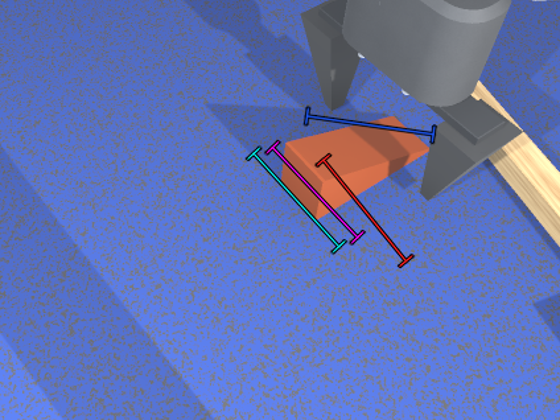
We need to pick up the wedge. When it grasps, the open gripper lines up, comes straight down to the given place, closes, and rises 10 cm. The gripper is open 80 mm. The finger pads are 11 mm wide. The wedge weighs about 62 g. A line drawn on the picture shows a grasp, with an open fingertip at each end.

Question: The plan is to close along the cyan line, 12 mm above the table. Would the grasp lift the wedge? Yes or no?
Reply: Yes
